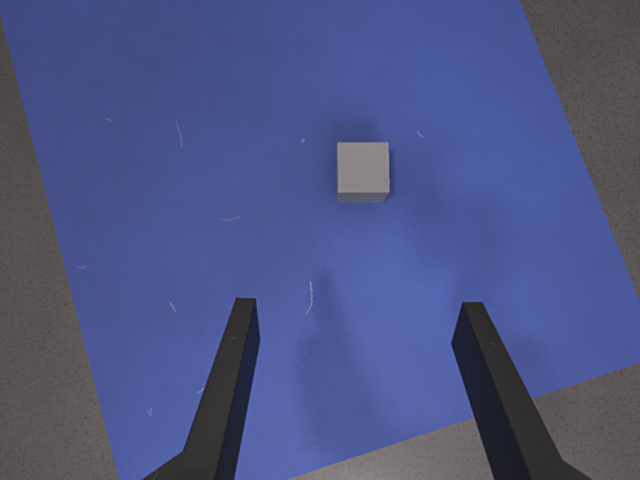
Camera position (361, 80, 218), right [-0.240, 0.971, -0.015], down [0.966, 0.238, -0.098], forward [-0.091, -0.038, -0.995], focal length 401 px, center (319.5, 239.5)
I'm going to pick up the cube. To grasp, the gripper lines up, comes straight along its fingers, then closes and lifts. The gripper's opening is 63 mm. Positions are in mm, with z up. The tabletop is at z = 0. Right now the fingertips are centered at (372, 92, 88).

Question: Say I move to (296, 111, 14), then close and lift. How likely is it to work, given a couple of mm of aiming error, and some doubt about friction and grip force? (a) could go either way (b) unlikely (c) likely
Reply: b

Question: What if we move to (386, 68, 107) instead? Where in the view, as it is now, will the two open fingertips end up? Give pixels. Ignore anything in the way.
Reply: (149, 356) and (380, 361)

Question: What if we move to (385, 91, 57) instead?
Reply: (259, 342) and (419, 345)

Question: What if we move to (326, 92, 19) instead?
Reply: (304, 216) and (431, 218)

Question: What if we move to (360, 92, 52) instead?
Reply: (280, 282) and (434, 284)

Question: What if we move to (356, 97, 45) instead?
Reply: (294, 275) and (441, 277)

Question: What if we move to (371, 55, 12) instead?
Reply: (214, 284) and (337, 286)
